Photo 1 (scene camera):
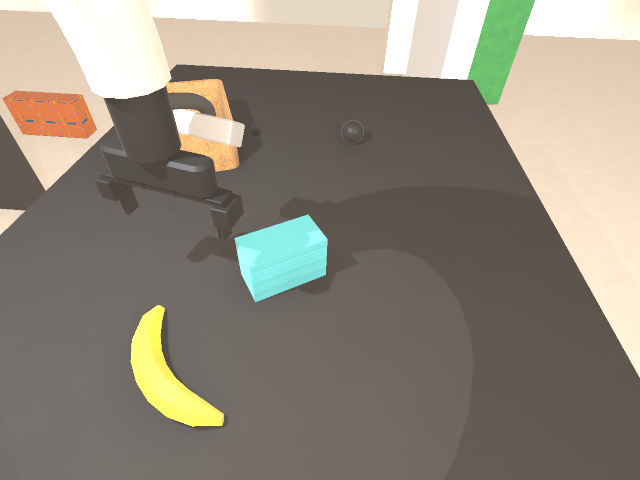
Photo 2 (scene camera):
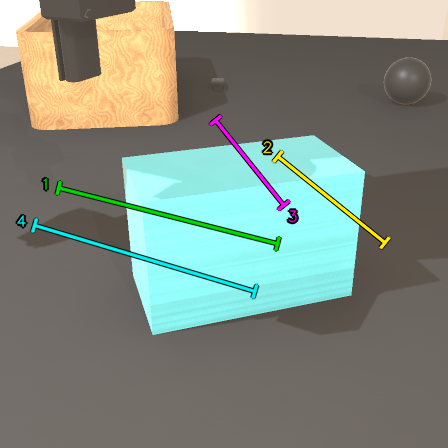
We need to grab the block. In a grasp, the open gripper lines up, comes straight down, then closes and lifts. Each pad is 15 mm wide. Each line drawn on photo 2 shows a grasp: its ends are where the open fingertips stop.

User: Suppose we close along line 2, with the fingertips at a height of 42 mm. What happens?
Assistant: It's held firmly, and lifts cleanly.
